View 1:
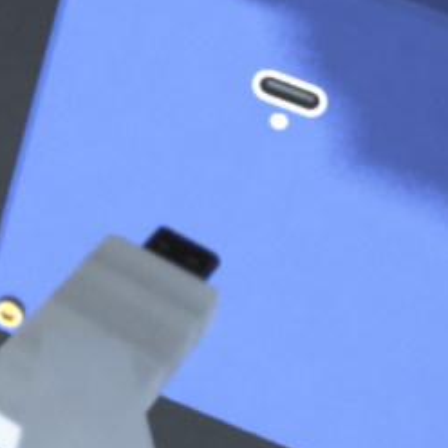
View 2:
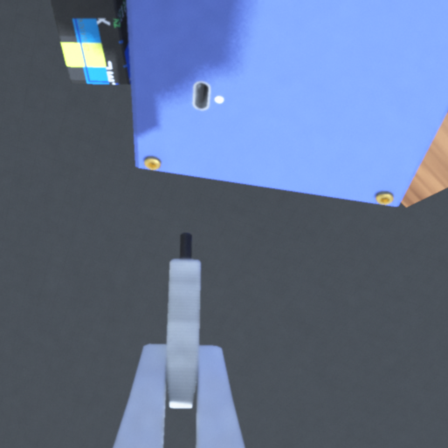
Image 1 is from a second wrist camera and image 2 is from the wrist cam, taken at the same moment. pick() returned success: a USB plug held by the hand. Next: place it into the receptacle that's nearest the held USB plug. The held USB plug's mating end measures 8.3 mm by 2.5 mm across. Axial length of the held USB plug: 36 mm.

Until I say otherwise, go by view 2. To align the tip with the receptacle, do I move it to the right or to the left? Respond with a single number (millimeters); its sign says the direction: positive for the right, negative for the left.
-3.0
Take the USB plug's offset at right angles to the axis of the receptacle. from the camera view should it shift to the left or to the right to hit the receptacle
to the left
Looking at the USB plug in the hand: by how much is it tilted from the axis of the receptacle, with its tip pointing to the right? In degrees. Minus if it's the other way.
-9
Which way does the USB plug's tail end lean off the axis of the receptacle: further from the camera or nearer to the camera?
further
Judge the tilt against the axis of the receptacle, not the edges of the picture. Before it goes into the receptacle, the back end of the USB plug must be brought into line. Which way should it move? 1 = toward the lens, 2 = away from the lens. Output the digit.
1
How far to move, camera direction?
3.2 mm toward the camera.
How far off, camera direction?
3.2 mm too far from the camera.
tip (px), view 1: [189, 246]
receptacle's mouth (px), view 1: [289, 93]
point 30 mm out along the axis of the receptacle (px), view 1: [242, 198]
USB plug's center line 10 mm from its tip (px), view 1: [147, 295]
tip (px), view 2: [186, 239]
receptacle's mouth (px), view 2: [201, 96]
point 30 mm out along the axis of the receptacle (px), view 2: [181, 193]
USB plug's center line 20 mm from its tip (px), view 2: [183, 328]
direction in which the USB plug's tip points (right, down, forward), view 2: [0.02, -0.93, 0.36]
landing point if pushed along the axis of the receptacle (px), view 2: [211, 107]
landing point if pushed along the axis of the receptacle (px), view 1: [259, 100]
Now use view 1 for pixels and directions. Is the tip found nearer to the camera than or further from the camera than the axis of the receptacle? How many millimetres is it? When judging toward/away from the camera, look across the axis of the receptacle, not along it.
2.9 mm further
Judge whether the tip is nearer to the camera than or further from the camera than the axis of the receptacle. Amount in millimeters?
2.9 mm further
